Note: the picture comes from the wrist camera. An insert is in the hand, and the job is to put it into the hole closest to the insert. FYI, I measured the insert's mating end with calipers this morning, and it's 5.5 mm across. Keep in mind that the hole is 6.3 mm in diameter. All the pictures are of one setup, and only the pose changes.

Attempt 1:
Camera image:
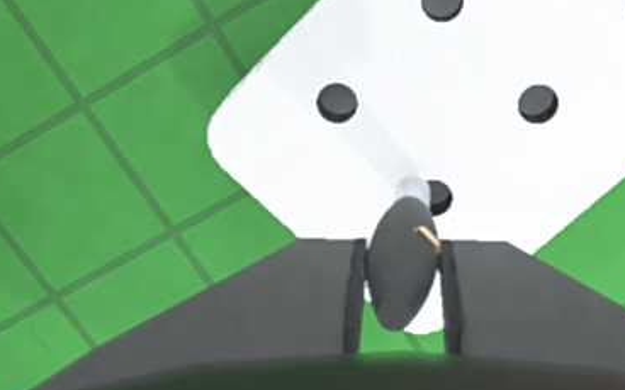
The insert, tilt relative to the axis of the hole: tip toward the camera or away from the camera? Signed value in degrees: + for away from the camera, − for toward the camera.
0

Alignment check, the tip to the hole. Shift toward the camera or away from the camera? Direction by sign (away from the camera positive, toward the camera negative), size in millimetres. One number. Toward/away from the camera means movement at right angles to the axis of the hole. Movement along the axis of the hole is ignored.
2

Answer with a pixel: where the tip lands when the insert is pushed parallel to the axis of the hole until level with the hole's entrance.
(412, 187)

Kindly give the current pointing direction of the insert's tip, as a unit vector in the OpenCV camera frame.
[0.06, -0.39, 0.92]

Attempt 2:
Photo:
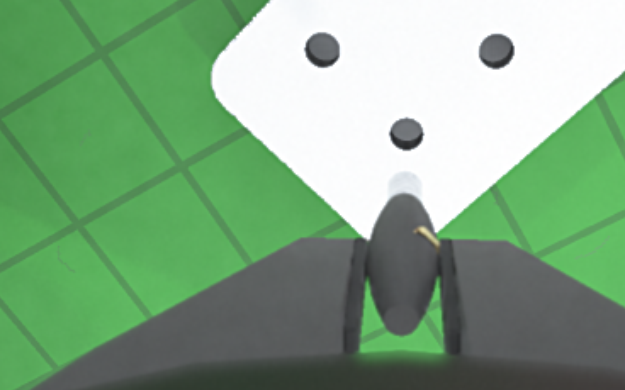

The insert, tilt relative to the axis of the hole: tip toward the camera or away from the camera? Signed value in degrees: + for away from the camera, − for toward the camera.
0

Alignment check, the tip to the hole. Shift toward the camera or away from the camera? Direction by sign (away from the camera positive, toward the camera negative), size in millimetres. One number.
0

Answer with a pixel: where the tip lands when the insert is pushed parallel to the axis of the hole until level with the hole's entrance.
(406, 133)

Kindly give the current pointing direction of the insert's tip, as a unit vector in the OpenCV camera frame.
[0.01, -0.42, 0.91]

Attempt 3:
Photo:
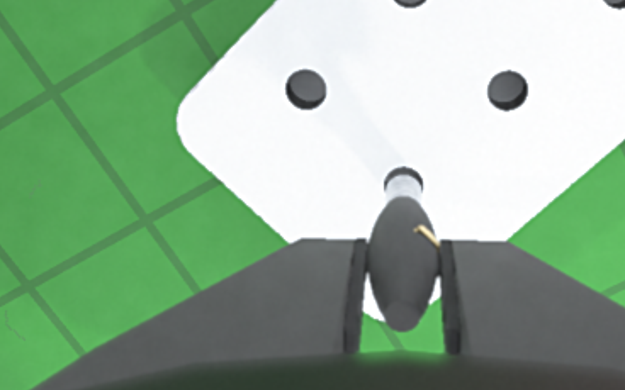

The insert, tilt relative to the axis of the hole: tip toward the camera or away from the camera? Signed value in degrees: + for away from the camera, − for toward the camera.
0

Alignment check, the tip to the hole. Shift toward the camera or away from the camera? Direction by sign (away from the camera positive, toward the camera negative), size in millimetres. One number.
0

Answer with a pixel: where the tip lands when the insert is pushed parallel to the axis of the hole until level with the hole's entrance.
(403, 185)

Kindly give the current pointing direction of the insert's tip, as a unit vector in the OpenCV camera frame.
[0.01, -0.40, 0.92]

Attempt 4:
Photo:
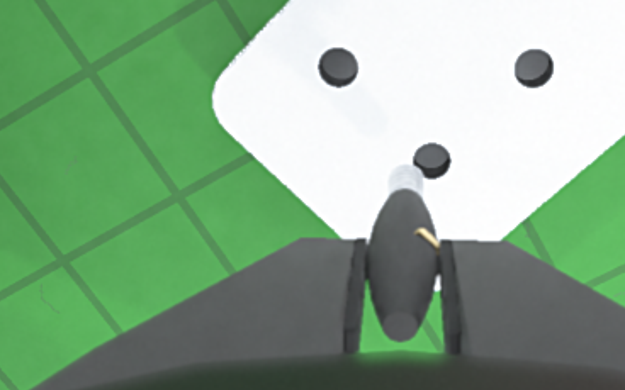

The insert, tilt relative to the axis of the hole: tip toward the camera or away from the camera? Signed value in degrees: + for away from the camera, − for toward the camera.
-4

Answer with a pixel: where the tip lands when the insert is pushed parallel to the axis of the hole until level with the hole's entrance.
(406, 162)

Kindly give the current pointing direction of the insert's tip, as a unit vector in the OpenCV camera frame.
[0.02, -0.47, 0.88]

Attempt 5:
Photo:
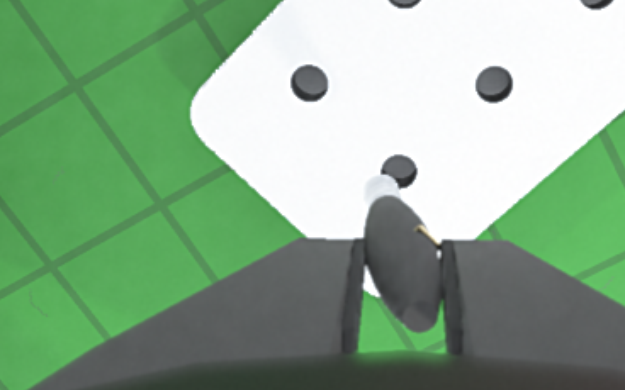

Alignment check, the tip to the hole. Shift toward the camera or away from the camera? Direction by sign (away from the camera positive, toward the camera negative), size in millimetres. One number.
2

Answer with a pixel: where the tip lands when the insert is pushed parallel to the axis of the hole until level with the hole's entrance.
(383, 159)

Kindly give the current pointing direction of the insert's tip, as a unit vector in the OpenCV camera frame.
[-0.13, -0.40, 0.91]

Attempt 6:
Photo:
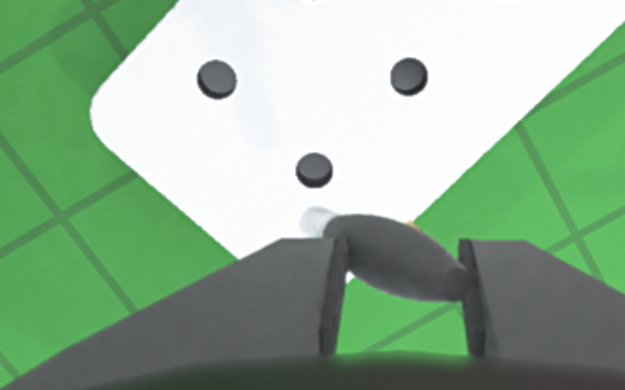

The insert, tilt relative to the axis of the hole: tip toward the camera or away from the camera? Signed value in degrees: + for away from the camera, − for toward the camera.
8

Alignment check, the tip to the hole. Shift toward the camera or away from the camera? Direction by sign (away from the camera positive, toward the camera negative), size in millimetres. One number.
-4

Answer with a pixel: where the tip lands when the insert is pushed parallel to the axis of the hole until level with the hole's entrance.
(314, 196)

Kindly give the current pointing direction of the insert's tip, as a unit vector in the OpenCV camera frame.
[-0.46, -0.20, 0.87]

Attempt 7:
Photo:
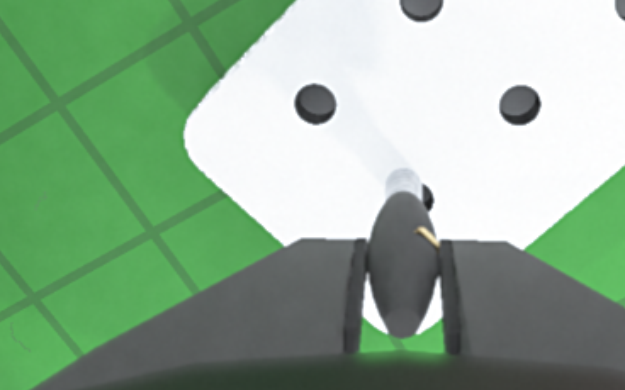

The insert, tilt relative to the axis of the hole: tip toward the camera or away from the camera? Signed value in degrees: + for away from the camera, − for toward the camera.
-2

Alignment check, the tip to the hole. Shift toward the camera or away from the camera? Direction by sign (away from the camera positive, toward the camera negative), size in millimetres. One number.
3

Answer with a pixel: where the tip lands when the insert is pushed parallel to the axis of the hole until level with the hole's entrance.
(403, 183)

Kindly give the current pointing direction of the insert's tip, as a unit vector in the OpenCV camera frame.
[0.01, -0.44, 0.90]

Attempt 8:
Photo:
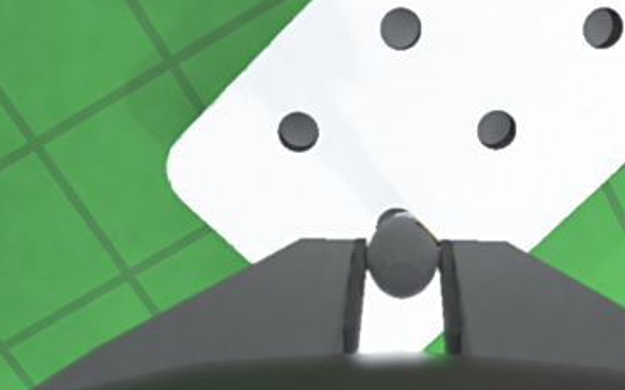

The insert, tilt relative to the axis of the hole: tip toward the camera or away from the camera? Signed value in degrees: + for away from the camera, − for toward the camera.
9

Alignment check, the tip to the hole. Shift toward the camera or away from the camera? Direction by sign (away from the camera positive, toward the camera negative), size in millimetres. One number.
0

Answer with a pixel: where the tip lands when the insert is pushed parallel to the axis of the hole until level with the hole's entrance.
(403, 227)

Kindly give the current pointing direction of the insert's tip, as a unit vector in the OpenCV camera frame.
[0.01, -0.16, 0.99]
